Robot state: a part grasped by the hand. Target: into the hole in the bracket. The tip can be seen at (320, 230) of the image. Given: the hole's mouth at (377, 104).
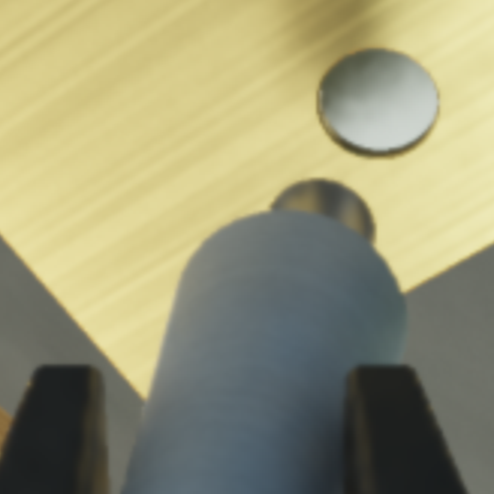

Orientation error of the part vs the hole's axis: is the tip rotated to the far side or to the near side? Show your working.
Tip at (320, 230)
30 mm back along its center line: (267, 387)
If it were straight, that would be at (280, 444)
The difference has a component of 51.7 px to the near side
At about 11.96 px/mm, that's 51.7 / 11.96 = 4.3 mm
Its rear end leans asin(4.3 / 30) = 8° that way, so its tip points to the far side
Answer: Far side
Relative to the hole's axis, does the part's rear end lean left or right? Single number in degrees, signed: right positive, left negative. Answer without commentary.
-3
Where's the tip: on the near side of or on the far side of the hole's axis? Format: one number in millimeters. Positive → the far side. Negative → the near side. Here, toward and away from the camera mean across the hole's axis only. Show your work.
Tip at (320, 230), hole at (377, 104)
Gap along the axis ≈ 16.2 mm
Pushed straight in, it lands at (337, 137)
Its miss has a component of 39.1 px to the far side
Scale that way ≈ 10.57 px/mm
Offset = 39.1 / 10.57 = 3.7 mm
Answer: 3.7
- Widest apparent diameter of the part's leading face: 108 px
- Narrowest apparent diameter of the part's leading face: 101 px
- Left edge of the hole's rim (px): (319, 94)
